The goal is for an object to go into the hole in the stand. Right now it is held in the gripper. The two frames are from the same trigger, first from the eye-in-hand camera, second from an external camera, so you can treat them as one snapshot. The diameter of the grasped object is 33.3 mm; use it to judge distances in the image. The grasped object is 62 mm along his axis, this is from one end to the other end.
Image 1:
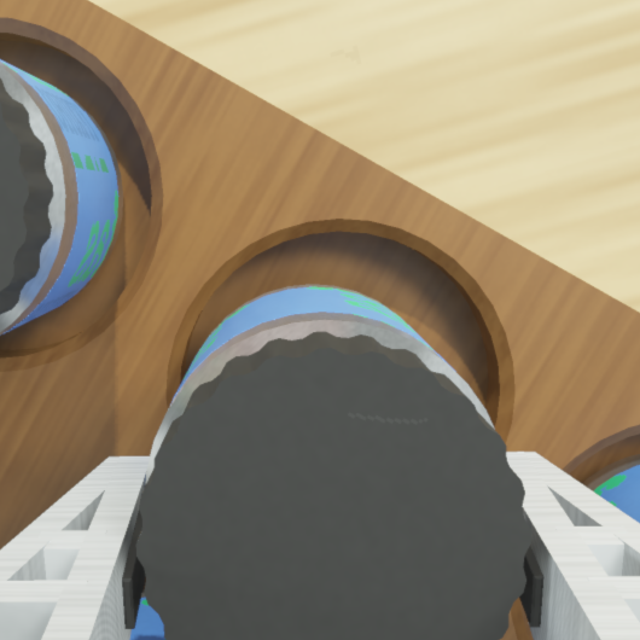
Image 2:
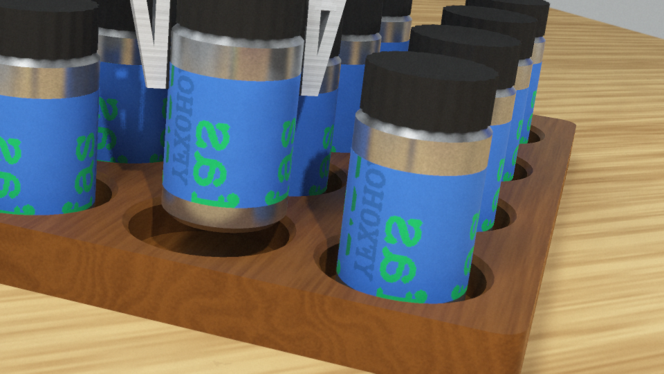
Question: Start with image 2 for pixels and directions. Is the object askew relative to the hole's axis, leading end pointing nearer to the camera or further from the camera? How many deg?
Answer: 0 degrees
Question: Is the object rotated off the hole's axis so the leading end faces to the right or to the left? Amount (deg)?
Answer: 0 degrees
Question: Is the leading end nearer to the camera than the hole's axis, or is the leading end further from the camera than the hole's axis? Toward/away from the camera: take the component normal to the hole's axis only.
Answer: Further
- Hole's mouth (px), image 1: (339, 394)
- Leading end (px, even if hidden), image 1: (311, 410)
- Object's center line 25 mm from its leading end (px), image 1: (317, 450)
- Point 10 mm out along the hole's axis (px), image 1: (343, 407)
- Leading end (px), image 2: (223, 212)
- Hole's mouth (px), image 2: (210, 222)
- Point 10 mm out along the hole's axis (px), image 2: (213, 187)
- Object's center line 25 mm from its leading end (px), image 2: (231, 121)
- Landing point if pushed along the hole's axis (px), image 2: (223, 220)
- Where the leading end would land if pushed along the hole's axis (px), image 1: (311, 407)
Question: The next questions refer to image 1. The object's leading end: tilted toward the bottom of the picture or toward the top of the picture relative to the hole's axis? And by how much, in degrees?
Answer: 0 degrees
